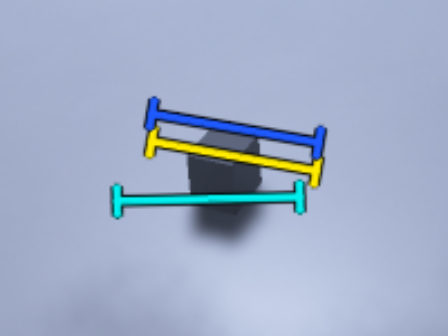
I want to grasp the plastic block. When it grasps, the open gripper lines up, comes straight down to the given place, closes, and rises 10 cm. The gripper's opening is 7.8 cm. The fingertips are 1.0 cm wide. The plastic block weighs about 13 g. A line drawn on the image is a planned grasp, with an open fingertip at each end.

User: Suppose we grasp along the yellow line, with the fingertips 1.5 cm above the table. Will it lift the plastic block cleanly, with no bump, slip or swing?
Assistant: Yes.
